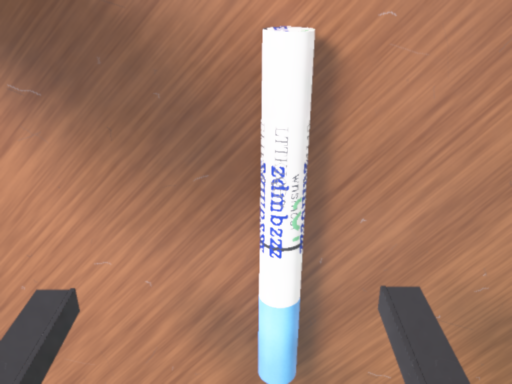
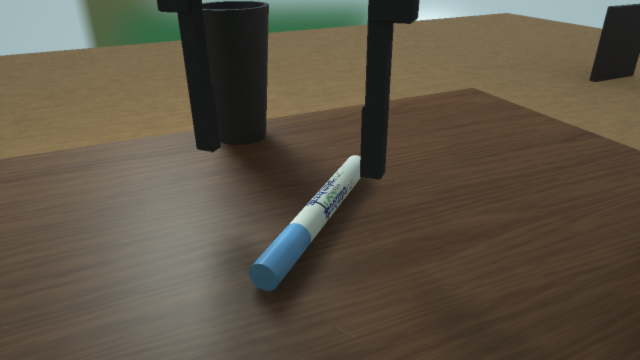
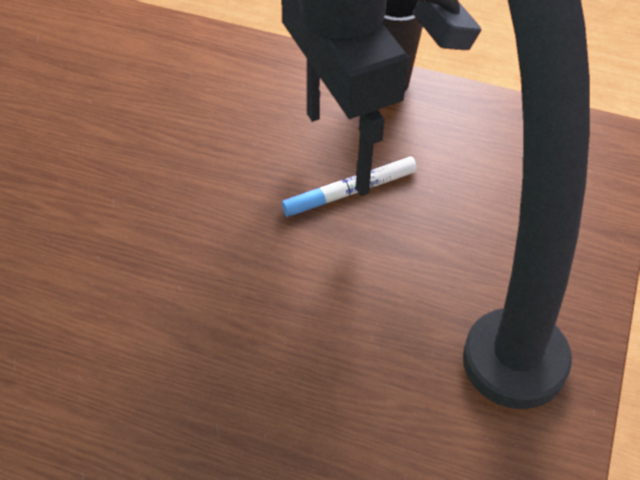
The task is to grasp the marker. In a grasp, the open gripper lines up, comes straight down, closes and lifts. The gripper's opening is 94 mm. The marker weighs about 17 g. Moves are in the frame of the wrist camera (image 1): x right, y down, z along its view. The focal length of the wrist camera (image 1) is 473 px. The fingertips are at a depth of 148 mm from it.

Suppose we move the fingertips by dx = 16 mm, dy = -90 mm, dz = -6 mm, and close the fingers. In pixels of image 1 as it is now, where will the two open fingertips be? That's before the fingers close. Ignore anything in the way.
[123, 5] and [436, 1]

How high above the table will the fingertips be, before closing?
9 mm

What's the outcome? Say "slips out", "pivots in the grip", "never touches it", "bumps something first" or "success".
never touches it
